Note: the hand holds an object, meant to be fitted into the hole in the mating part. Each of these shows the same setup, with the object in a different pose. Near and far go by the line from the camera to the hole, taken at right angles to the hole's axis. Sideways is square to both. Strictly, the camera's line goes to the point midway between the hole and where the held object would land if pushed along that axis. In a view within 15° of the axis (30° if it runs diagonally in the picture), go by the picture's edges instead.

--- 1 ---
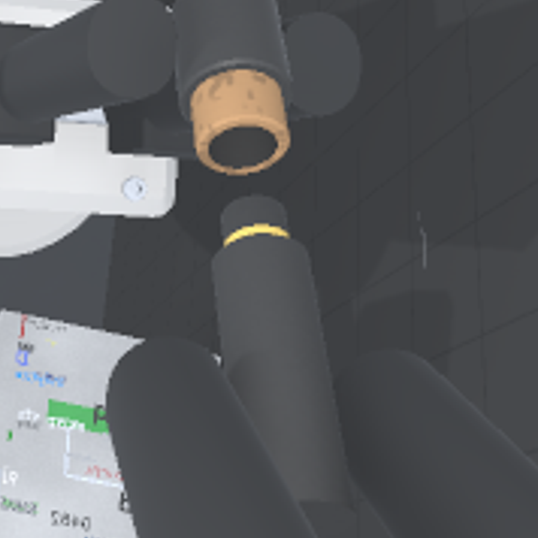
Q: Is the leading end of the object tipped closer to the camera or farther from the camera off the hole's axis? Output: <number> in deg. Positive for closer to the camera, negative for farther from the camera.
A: 0.0
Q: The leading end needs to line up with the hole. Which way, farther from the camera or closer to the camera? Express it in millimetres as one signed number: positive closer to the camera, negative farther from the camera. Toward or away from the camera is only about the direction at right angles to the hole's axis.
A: 0
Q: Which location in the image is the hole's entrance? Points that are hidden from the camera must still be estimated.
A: [242, 147]
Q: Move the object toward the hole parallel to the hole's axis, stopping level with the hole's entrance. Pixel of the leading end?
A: [242, 147]

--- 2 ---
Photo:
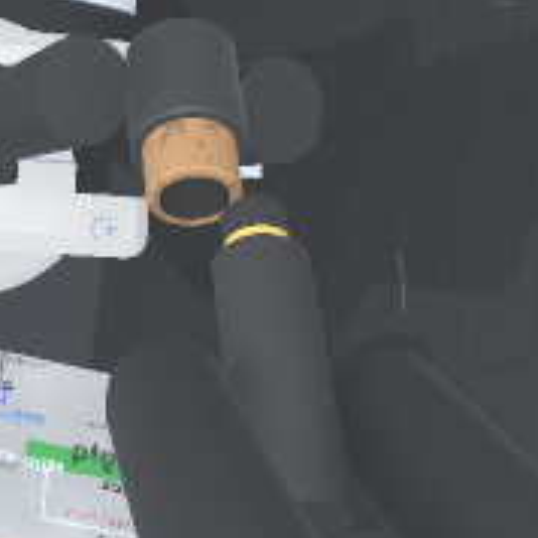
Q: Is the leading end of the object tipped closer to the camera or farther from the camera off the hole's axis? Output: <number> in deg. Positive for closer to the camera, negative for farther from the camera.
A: 1.3
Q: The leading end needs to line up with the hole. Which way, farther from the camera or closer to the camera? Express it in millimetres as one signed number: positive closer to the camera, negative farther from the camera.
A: 2
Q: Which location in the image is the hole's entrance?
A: [194, 198]
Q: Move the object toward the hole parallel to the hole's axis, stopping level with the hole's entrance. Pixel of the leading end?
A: [250, 202]

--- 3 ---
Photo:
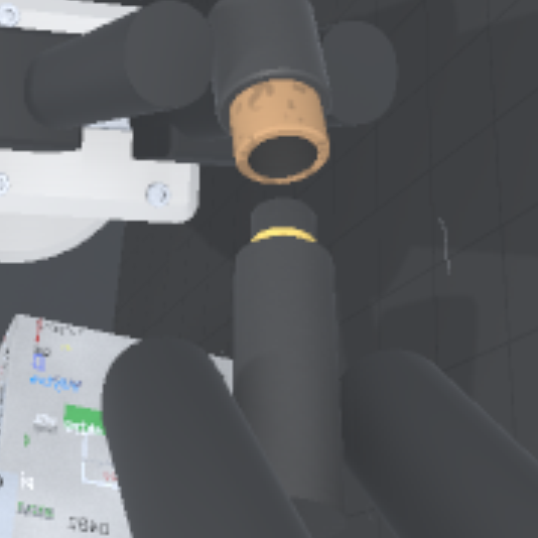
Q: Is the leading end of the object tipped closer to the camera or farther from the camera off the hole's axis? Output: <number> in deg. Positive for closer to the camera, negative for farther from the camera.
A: -2.7
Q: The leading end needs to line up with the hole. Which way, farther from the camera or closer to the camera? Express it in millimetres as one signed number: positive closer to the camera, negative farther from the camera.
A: 0
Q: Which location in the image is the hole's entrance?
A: [282, 157]
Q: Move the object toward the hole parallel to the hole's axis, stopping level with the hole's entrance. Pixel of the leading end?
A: [272, 156]

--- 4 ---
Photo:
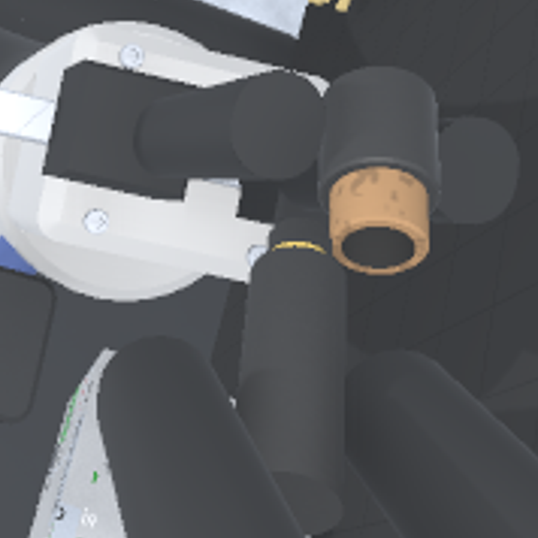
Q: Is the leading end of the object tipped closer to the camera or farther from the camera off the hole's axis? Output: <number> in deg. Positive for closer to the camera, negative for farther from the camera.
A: -9.2
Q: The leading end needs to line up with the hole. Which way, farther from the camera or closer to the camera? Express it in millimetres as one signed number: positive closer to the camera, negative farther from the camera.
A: -2
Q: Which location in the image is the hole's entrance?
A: [378, 248]
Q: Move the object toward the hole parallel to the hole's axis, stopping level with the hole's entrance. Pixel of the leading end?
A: [300, 234]

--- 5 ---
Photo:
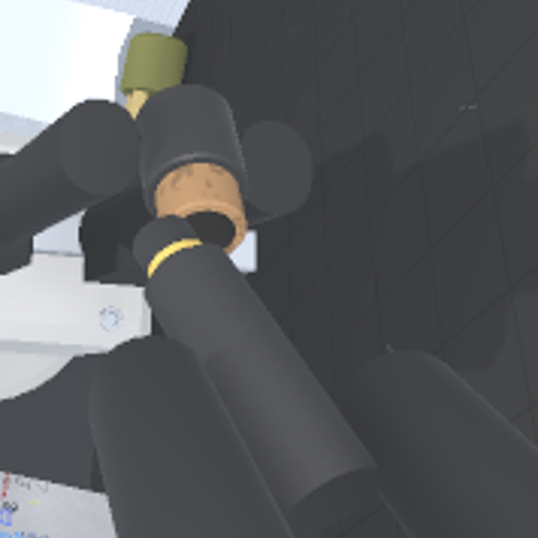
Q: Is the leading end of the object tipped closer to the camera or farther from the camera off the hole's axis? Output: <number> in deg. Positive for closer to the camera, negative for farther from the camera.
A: 8.3
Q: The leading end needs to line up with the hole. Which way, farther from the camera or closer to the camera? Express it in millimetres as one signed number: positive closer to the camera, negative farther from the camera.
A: -12
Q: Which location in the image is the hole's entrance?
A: [204, 233]
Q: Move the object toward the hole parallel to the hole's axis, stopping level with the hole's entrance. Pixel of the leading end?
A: [150, 176]

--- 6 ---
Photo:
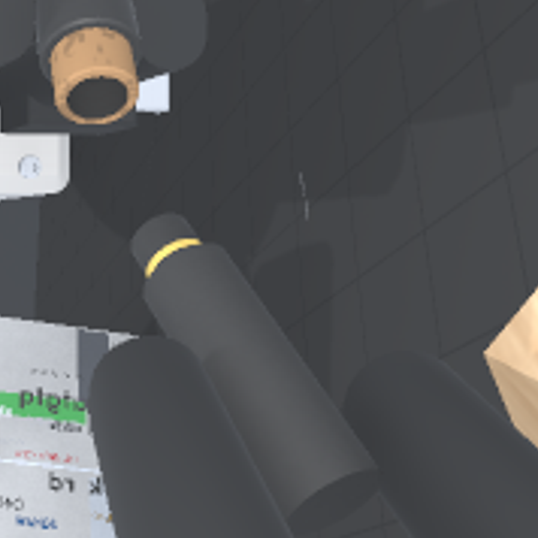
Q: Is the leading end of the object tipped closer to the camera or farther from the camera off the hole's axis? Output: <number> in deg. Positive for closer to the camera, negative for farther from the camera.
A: -1.0
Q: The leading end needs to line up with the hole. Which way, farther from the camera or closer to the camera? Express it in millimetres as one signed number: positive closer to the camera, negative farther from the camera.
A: -2
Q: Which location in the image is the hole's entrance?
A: [97, 98]
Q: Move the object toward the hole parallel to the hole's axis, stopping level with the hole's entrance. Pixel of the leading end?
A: [128, 84]

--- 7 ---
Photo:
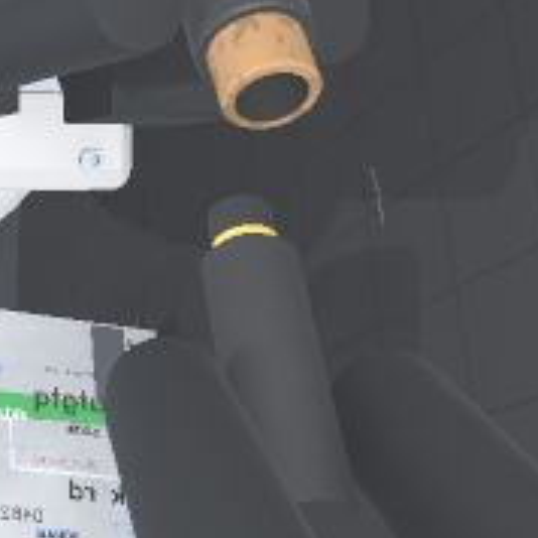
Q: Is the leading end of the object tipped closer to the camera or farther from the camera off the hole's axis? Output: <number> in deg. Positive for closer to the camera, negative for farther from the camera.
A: -1.7
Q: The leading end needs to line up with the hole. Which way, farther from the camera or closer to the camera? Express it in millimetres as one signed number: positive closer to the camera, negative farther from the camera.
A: 10
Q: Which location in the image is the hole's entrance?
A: [272, 98]
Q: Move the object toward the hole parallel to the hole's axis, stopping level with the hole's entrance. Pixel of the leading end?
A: [225, 167]

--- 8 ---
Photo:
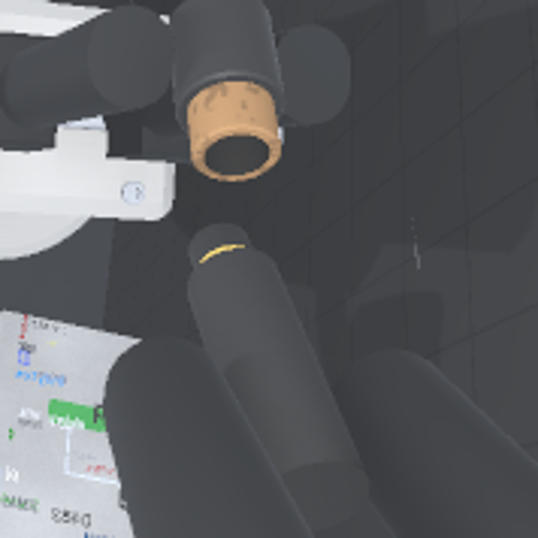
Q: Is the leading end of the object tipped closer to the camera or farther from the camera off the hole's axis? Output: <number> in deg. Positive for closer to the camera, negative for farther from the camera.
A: -13.2
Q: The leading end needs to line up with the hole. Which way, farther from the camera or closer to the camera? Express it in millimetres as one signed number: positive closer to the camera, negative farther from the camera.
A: 0
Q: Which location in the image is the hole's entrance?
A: [236, 155]
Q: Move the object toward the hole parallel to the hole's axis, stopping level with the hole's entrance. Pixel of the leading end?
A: [207, 160]
